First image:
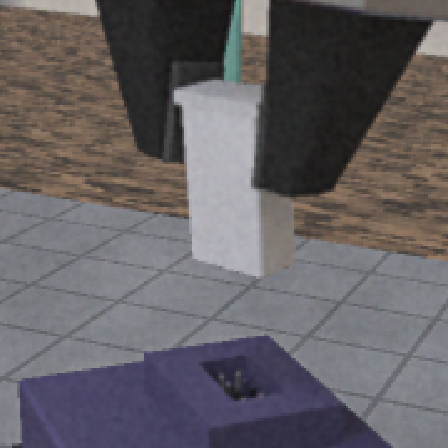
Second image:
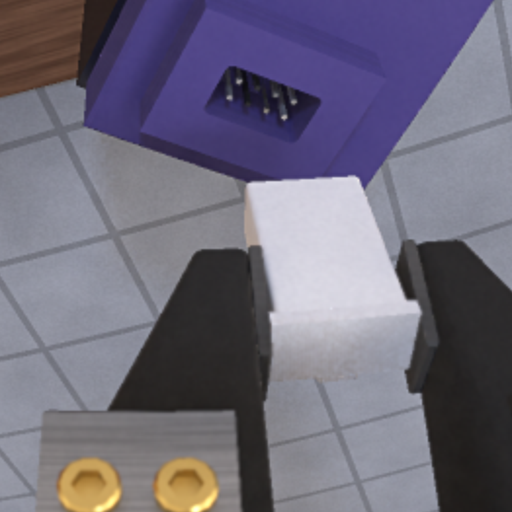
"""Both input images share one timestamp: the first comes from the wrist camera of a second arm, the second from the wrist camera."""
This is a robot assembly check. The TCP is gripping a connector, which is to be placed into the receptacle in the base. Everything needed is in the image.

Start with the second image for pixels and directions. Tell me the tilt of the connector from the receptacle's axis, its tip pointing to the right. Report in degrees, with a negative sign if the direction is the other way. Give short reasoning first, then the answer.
Tip at (300, 204)
20 mm back along its center line: (331, 306)
If it were straight, that would be at (323, 314)
The difference has a component of 9.1 px to the right
At about 8.65 px/mm, that's 9.1 / 8.65 = 1.1 mm
Its tail end leans asin(1.1 / 20) = 3° that way, so its tip points to the left
Answer: -3
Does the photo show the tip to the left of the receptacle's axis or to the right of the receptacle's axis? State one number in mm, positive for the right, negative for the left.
+2.5
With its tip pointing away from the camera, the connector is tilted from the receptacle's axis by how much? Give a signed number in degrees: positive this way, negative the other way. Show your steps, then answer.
If it were straight, the connector would be seen about 41° from end-on
It's seen about 38° from end-on
Its tail end leans 41 - 38 = 3° nearer to the camera, so its tip points further from the camera
Answer: +3
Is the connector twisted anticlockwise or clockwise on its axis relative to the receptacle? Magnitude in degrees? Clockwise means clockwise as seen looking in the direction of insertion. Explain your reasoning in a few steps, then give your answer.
Across its tip, its midline runs from (244, 207) to (356, 200)
Matched to the receptacle, that would run from (250, 187) to (348, 219)
So it's rolled about 25° anticlockwise
Answer: anticlockwise, 25°
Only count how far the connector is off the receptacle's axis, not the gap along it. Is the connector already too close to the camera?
No
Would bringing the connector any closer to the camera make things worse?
No
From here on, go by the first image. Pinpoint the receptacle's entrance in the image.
(241, 377)
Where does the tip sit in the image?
(243, 261)
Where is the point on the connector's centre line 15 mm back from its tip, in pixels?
(238, 169)
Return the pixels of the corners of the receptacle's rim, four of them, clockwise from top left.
(197, 362), (247, 355), (286, 392), (234, 401)
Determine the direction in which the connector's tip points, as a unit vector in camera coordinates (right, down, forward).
[0.01, 0.91, 0.42]
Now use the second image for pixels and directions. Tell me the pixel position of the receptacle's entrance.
(263, 105)
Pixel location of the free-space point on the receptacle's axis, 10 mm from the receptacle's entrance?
(270, 147)
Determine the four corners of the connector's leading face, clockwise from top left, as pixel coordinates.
(245, 181), (359, 174), (353, 225), (243, 232)
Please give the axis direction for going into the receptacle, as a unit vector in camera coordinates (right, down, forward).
[-0.02, -0.51, 0.86]
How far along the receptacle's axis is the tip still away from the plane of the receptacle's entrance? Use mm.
17.9 mm
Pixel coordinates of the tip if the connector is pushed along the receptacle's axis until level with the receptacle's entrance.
(284, 125)
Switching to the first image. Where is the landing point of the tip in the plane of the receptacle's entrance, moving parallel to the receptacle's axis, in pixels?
(240, 364)
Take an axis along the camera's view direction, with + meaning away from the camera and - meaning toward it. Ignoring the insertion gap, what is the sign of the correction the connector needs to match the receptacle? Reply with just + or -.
-
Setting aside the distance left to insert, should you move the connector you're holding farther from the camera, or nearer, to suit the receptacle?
Nearer
